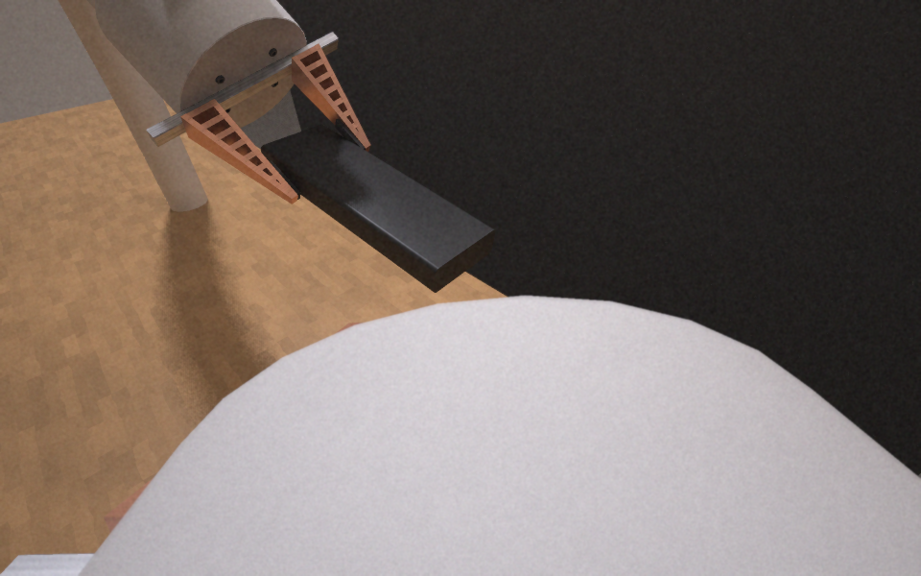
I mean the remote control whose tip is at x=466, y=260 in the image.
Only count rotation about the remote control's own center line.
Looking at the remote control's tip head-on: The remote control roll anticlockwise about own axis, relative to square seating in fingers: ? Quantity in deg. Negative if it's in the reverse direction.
-12
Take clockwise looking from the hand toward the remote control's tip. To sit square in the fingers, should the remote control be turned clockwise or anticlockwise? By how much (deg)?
12° clockwise
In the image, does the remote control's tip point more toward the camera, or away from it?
Toward
